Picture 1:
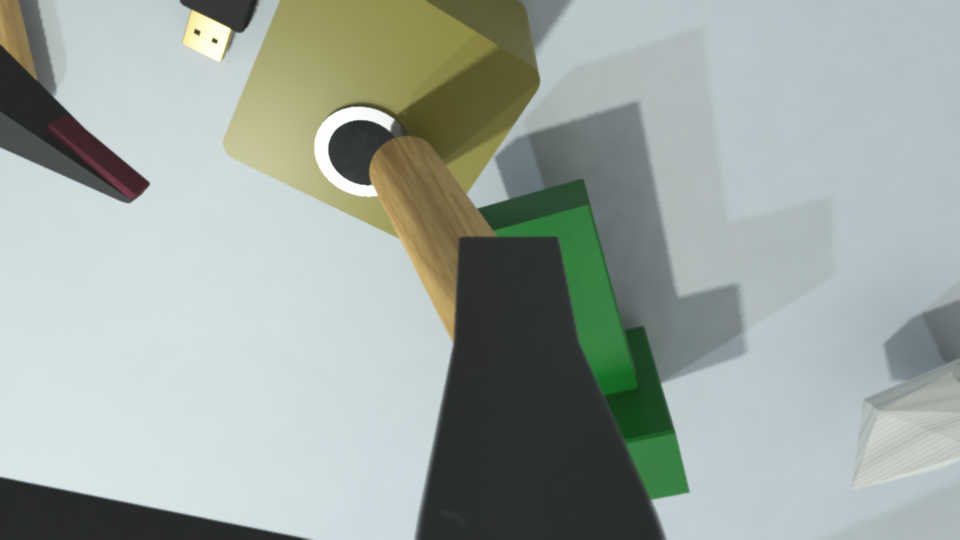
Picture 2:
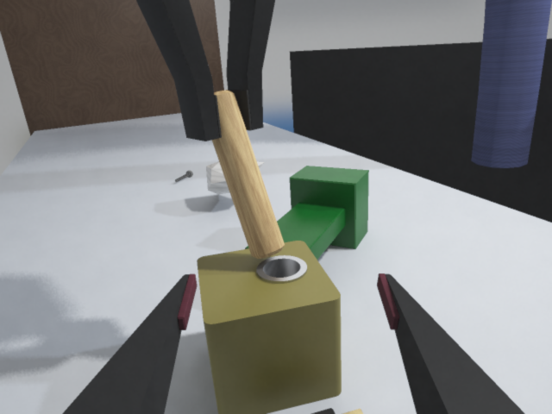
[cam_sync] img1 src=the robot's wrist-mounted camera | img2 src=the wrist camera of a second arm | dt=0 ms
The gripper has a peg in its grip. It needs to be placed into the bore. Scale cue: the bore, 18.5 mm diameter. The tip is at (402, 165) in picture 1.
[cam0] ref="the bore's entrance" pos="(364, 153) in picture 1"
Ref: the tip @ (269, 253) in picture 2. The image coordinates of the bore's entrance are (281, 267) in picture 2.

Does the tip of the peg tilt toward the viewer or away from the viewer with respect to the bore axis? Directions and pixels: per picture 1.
away
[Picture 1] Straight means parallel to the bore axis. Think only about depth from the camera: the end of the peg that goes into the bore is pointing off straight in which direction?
Away from the camera
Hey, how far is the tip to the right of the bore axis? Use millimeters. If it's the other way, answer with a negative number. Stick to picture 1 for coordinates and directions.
9.8
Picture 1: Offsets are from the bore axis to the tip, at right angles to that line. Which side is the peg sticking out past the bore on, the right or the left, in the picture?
right
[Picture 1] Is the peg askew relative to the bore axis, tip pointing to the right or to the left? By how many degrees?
19.6° left
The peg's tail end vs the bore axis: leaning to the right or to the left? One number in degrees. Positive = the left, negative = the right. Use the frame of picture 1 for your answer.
-19.6
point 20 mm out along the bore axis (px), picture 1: (352, 193)
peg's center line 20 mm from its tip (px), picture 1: (425, 204)
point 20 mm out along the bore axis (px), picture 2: (279, 230)
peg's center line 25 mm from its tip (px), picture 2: (253, 206)
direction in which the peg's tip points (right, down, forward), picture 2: [0.31, 0.94, 0.11]
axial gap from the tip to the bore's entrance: 4.0 mm
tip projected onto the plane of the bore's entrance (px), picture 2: (269, 260)
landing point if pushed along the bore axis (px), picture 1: (403, 158)
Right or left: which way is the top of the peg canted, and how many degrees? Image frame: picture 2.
Left, 14.0 degrees
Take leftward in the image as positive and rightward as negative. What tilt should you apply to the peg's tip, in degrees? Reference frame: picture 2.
14.0°
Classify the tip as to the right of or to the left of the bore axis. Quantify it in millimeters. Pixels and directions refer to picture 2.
5.7 mm left
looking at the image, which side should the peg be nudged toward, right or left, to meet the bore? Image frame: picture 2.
right
